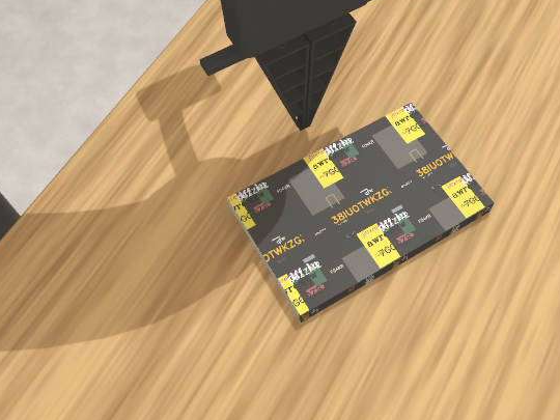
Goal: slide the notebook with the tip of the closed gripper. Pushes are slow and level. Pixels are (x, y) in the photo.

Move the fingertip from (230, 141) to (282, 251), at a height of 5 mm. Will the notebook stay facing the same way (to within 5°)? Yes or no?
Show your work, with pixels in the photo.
In the photo, it goes mostly down.
The center of mass is at (360, 204).
The push's line passes left of the center of mass.
Pushing down, left of the center of mass, turns it counterclockwise.
Answer: No
